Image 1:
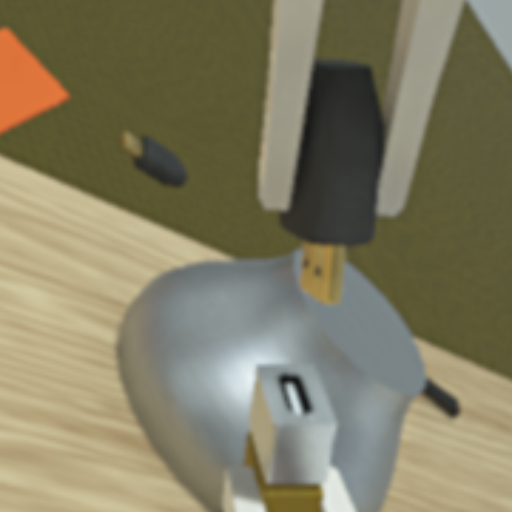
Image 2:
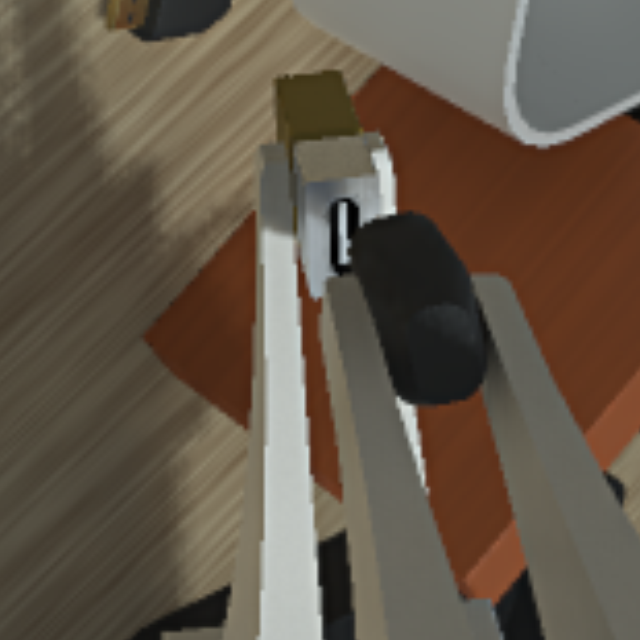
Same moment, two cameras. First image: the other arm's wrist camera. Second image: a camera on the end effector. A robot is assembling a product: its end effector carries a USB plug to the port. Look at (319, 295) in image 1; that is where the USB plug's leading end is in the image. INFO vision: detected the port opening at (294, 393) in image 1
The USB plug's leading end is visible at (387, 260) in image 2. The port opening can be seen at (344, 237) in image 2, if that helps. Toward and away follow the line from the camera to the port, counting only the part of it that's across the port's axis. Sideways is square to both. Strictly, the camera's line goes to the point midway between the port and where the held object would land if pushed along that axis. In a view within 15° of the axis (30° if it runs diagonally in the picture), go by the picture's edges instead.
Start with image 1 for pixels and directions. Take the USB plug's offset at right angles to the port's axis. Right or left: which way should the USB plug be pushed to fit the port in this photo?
It should be pushed to the left.
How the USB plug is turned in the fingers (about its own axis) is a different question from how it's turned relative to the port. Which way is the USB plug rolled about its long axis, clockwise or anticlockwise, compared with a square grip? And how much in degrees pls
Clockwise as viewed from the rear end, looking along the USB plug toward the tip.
14 degrees anticlockwise
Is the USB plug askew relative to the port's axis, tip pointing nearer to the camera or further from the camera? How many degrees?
14 degrees nearer
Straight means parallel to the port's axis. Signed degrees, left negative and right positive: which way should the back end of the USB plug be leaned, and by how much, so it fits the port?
+4°
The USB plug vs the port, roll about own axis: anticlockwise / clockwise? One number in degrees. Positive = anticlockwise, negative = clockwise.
7
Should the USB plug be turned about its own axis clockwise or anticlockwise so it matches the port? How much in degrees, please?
7 degrees clockwise
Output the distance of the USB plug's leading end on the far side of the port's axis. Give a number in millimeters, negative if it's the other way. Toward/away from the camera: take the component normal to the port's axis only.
4
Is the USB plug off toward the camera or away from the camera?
away from the camera
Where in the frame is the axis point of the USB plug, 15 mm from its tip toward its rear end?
(331, 161)
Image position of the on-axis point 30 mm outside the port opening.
(331, 147)
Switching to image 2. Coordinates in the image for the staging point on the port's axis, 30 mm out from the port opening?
(404, 425)
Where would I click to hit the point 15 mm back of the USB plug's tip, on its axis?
(418, 312)
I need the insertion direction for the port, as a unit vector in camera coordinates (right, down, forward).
[-0.03, -0.50, 0.87]
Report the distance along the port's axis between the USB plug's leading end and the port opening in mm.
11 mm
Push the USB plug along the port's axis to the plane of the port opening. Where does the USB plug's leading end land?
(367, 201)
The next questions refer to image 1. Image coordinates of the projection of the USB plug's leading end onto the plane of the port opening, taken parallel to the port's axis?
(307, 376)
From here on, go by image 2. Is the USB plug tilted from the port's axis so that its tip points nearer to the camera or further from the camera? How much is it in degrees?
14 degrees further
